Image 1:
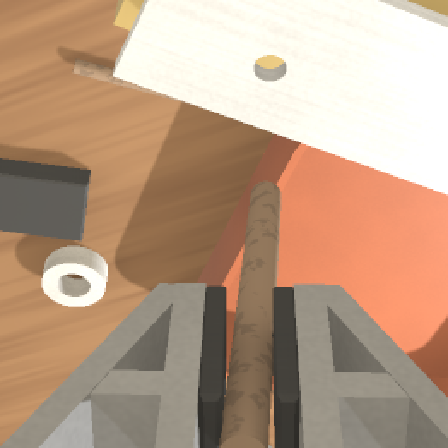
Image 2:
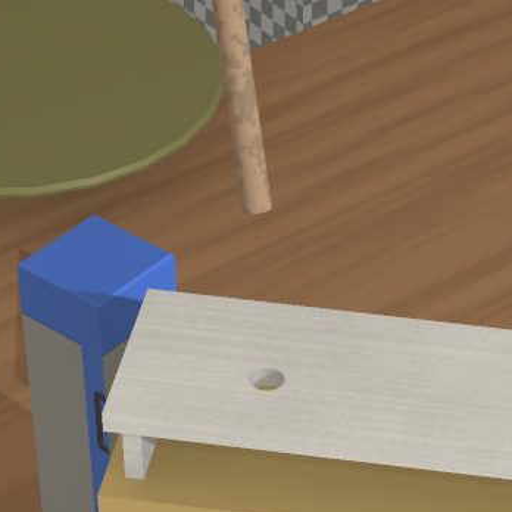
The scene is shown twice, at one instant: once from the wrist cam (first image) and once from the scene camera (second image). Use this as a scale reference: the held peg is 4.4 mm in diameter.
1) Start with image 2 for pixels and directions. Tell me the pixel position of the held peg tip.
(257, 209)
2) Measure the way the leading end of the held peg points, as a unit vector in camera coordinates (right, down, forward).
[0.11, 0.92, 0.38]
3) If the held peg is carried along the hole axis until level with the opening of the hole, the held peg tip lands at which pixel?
(258, 374)
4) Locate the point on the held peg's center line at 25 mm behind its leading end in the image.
(233, 40)
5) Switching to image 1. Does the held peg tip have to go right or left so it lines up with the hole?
right
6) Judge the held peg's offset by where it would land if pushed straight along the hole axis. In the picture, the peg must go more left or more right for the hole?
More right
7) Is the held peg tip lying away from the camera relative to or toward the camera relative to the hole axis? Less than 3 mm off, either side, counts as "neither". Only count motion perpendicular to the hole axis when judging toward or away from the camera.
neither
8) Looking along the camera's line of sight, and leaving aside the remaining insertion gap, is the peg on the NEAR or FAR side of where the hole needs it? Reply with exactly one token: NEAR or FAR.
NEAR
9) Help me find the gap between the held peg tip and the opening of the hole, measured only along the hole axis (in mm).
31.5 mm
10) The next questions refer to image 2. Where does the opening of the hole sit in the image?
(267, 379)
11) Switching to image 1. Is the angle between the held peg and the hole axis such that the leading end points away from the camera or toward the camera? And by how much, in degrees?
away, 21°
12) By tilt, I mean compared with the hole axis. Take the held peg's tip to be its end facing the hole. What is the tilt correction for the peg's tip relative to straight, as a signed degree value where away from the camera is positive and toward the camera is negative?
-21°
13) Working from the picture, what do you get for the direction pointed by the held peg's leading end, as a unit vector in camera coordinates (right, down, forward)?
[0.07, -0.26, 0.96]
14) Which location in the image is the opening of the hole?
(270, 68)
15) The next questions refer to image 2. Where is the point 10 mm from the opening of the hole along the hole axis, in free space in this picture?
(266, 329)
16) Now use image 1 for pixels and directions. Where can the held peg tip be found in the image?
(266, 195)
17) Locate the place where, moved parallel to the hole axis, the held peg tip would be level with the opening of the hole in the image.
(264, 61)
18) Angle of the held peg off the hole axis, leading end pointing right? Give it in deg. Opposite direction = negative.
2
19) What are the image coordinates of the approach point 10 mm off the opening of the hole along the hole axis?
(270, 106)
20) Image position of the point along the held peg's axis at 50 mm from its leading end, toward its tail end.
(247, 408)
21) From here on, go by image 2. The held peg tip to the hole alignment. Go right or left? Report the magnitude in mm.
right, 1.3 mm
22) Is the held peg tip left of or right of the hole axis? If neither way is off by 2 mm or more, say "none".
none
